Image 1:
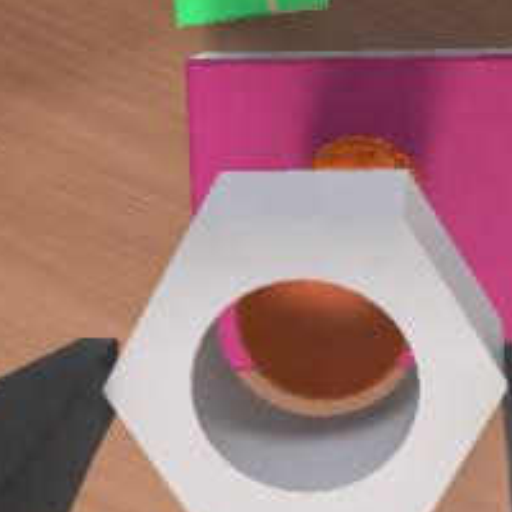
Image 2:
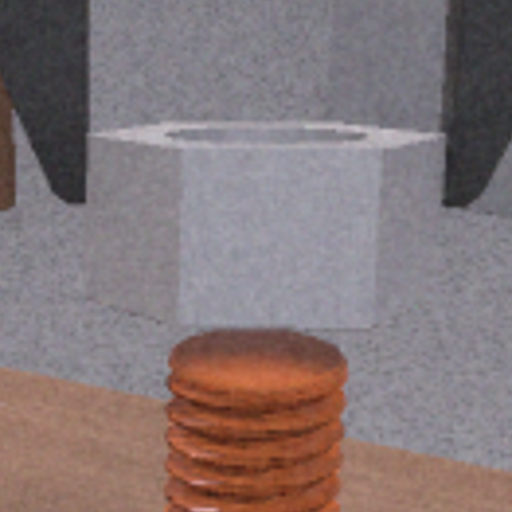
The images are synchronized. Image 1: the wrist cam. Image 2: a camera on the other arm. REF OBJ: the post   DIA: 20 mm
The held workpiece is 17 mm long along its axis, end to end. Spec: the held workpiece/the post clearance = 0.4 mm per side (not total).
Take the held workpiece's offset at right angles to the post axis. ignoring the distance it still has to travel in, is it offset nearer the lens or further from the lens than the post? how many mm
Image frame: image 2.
nearer the lens, 0.9 mm
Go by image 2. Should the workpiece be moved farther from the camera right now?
Yes
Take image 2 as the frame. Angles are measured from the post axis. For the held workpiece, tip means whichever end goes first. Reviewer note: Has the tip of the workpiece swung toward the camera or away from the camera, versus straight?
The tip has swung 6° toward the camera.
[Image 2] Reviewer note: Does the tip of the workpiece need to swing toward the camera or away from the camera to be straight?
The tip needs to swing 6° away from the camera.
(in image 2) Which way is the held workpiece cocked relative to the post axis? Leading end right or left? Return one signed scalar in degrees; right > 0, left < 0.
0
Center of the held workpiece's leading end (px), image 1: x=319, y=321
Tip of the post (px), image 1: x=324, y=314
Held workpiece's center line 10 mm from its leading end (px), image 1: x=311, y=358
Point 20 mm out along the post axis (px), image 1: x=308, y=367
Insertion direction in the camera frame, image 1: [0.01, -0.15, 0.99]
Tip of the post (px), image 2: x=257, y=353
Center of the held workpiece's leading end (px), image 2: x=260, y=300
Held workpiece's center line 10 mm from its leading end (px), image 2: x=263, y=204
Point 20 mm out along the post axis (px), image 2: x=264, y=167
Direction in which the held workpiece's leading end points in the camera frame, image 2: [0.00, 0.95, 0.30]
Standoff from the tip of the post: 6.2 mm
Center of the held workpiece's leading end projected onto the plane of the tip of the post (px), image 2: x=257, y=356
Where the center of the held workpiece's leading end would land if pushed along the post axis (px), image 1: x=324, y=306
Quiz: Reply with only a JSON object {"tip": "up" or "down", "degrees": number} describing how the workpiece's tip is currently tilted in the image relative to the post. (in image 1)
{"tip": "up", "degrees": 6}
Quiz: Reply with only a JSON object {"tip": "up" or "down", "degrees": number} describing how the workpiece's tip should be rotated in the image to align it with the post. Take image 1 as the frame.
{"tip": "down", "degrees": 6}
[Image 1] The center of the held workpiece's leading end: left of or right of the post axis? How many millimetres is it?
0.0 mm
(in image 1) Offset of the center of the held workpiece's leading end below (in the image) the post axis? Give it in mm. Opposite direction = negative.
-0.9
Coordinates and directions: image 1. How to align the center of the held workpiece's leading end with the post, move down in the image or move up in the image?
Down
